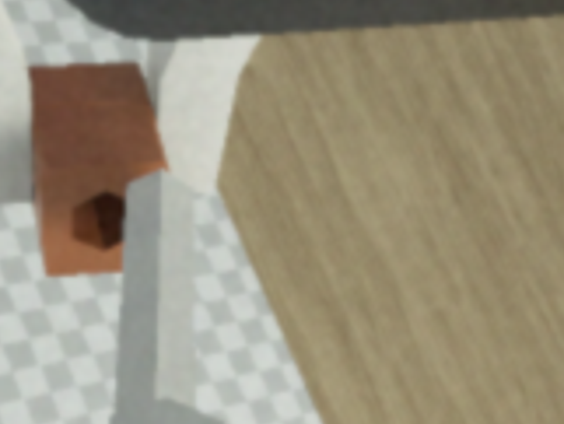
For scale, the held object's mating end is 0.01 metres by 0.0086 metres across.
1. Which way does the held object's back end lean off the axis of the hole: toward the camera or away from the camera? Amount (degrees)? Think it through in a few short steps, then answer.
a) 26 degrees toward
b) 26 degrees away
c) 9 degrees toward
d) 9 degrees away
If it were straight, the held object would be seen about 40° from end-on
It's seen about 31° from end-on
Its back end leans 40 - 31 = 9° toward the camera, so its leading end points away from the camera
Answer: c
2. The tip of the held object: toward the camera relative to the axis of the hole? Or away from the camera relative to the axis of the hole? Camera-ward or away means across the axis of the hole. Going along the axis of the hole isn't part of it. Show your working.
Leading end at (159, 200), hole at (104, 221)
Gap along the axis ≈ 5.9 mm
Pushed straight in, it lands at (152, 172)
Its miss has a component of 35.9 px toward the camera
Scale that way ≈ 5.94 px/mm
Offset = 35.9 / 5.94 = 6.0 mm
Answer: Toward
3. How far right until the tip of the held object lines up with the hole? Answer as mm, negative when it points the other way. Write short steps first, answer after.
Leading end at (159, 200), hole at (104, 221)
Gap along the axis ≈ 5.9 mm
Pushed straight in, it lands at (152, 172)
Its miss has a component of 57.6 px right
Scale that way ≈ 7.37 px/mm
Offset = 57.6 / 7.37 = 7.8 mm
Answer: -7.8
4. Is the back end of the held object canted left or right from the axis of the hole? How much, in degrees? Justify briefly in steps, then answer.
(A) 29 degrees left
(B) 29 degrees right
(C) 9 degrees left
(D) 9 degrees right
Leading end at (159, 200)
30 mm back along its center line: (155, 342)
If it were straight, that would be at (203, 365)
The difference has a component of 41.2 px left
At about 8.62 px/mm, that's 41.2 / 8.62 = 4.8 mm
Its back end leans asin(4.8 / 30) = 9° that way, so its leading end points right
Answer: C
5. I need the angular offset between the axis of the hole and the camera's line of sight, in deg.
40
